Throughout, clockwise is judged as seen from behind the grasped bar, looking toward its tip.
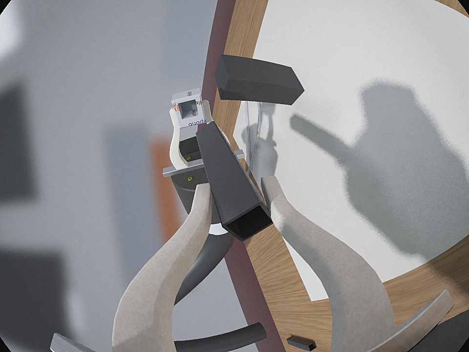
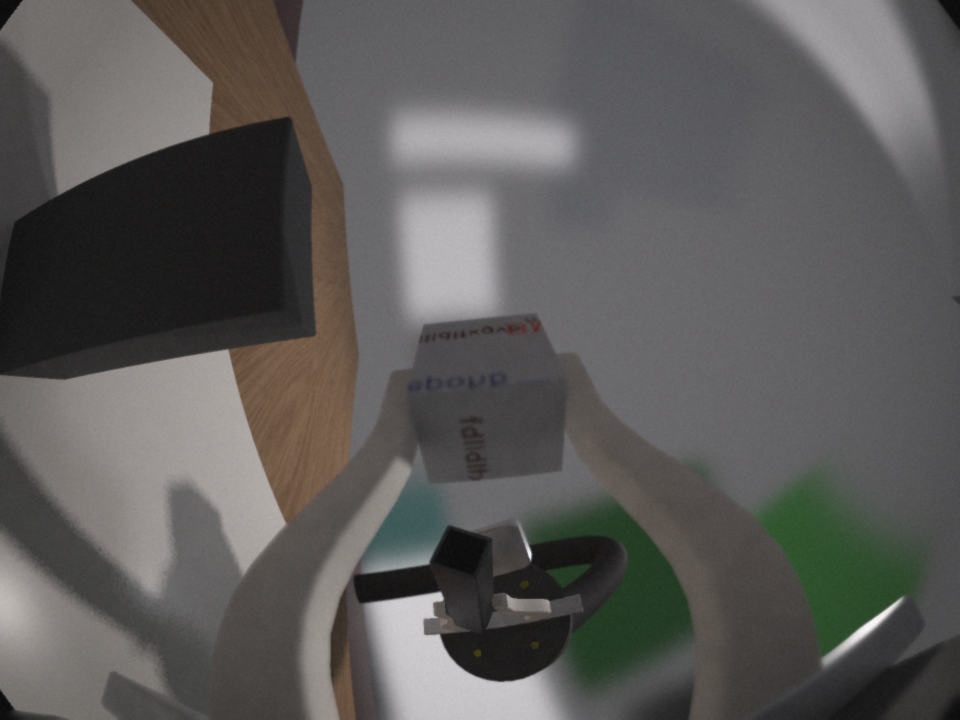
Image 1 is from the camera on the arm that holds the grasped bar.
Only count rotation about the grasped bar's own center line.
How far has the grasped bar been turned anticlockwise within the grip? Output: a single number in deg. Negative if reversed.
24
